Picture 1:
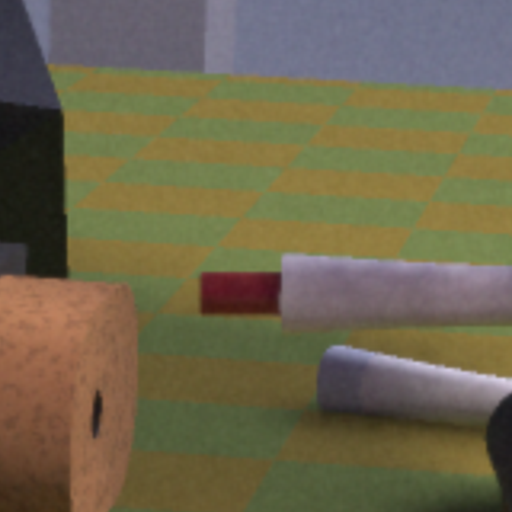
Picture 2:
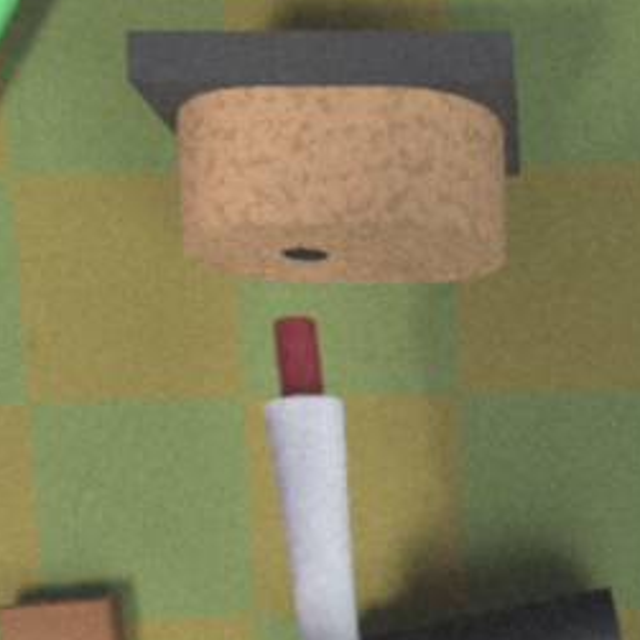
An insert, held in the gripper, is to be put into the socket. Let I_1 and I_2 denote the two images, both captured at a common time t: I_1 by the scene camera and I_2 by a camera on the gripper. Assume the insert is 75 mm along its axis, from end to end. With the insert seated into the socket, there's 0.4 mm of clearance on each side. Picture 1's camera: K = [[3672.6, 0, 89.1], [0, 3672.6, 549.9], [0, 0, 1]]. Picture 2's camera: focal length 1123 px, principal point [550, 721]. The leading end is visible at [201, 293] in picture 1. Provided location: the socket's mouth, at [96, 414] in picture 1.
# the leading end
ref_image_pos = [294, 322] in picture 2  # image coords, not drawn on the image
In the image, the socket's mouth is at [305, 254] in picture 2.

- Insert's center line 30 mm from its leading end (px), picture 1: [462, 295]
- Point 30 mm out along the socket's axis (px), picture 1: [352, 433]
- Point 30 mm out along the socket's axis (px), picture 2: [312, 495]
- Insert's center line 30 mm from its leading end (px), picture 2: [323, 583]
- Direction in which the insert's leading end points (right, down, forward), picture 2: [-0.09, -0.99, -0.08]
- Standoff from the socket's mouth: 11.5 mm
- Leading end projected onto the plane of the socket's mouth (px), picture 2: [291, 217]
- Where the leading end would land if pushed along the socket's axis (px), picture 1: [103, 286]
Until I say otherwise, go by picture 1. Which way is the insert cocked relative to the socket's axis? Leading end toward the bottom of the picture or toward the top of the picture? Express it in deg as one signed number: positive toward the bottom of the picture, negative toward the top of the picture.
4
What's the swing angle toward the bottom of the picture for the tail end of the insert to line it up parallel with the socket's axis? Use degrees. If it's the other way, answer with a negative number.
4
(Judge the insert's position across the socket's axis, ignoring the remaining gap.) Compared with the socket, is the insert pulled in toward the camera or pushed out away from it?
Pulled in
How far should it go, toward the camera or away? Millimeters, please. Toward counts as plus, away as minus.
-1.5 mm
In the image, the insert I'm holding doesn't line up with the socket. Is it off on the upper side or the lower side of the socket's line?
upper
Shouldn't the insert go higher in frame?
No
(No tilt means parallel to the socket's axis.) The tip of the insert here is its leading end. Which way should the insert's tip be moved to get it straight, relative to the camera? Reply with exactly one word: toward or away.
away
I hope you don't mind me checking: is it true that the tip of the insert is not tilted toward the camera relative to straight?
No
